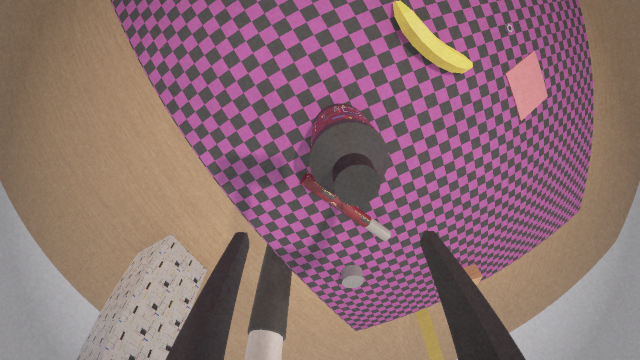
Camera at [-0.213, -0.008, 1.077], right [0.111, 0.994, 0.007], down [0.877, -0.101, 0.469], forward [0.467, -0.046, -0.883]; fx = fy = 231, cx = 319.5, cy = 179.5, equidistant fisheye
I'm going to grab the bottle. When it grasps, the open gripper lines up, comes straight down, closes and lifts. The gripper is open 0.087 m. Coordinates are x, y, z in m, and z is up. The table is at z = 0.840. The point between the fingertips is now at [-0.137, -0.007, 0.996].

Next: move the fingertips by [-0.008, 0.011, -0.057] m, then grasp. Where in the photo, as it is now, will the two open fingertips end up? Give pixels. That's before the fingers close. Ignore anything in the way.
[282, 170] and [408, 171]

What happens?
It's held firmly, and lifts cleanly.

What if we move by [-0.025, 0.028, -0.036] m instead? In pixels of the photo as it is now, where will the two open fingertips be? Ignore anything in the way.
[301, 155] and [445, 158]

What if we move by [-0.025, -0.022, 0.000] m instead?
[192, 198] and [383, 201]

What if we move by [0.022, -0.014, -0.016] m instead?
[243, 247] and [386, 248]

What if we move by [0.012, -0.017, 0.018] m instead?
[216, 279] and [396, 283]

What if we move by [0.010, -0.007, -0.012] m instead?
[246, 237] and [399, 238]

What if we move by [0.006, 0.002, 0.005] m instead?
[253, 253] and [426, 251]

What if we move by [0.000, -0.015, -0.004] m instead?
[224, 234] and [392, 236]

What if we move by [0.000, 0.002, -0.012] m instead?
[256, 223] and [417, 222]
